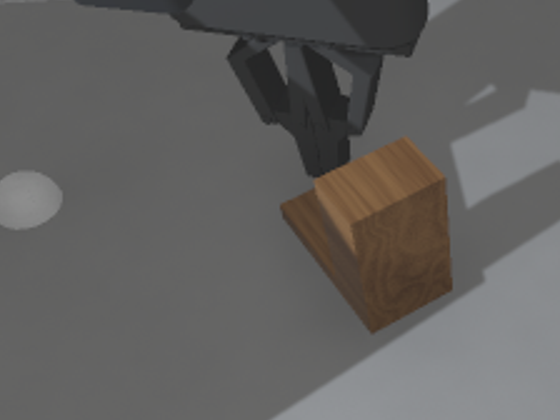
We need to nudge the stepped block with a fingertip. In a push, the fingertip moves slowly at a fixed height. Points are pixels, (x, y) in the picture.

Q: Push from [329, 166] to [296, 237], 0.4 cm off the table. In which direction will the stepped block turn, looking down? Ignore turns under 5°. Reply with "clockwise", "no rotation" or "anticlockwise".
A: anticlockwise
